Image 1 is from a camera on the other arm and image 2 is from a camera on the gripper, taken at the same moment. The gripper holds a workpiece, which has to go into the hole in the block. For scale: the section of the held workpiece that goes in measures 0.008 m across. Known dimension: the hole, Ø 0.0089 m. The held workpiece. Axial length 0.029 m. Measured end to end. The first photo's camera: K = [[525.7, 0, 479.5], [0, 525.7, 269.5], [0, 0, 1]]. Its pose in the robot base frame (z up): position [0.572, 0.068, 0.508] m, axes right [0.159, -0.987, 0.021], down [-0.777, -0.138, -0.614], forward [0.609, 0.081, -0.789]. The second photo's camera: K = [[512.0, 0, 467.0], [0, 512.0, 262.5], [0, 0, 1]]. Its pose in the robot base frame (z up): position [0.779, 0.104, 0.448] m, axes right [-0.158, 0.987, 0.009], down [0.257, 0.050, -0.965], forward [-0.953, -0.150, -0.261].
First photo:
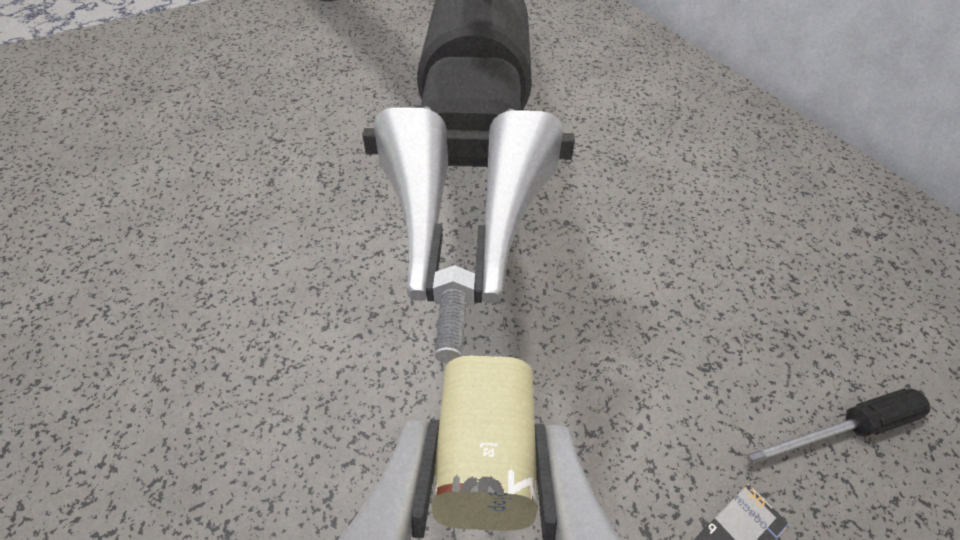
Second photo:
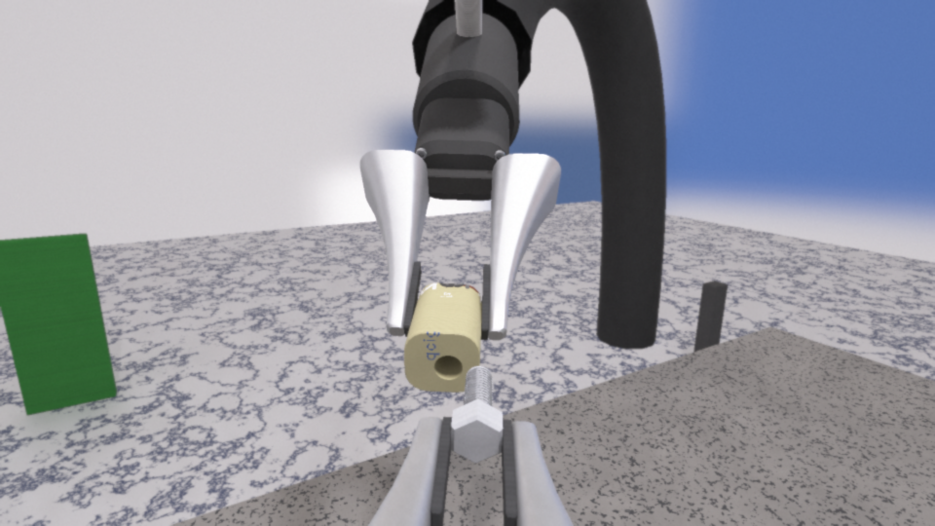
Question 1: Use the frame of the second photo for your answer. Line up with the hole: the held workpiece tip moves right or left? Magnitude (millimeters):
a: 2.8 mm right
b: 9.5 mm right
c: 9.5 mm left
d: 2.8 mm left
c
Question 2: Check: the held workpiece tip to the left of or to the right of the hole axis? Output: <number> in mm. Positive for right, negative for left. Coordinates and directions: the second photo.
9.5
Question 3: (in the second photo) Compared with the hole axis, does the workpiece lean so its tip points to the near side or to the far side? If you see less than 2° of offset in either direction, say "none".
far side
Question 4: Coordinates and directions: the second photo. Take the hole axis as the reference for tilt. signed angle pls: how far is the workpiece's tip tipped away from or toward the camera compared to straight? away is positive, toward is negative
+3.7°
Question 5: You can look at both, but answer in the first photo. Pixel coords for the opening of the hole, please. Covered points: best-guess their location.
(481, 382)
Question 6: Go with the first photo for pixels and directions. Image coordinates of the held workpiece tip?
(448, 356)
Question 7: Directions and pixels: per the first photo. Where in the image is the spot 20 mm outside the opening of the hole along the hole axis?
(483, 325)
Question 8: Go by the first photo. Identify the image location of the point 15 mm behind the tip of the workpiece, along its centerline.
(452, 314)
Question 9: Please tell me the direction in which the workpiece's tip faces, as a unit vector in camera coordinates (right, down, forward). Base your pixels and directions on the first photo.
[-0.04, 0.75, -0.66]
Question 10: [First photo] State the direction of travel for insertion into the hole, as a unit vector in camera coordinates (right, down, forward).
[-0.04, 0.70, -0.71]
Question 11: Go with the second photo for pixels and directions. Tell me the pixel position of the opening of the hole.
(448, 367)
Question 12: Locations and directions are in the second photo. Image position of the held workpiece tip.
(479, 377)
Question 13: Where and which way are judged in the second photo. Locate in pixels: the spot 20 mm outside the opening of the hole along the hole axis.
(442, 409)
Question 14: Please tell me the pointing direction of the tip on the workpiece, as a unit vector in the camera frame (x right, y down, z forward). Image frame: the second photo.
[0.04, -0.32, 0.95]
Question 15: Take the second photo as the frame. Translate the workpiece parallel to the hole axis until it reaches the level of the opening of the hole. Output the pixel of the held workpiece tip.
(479, 364)
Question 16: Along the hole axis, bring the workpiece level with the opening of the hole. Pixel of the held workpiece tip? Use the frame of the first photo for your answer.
(445, 377)
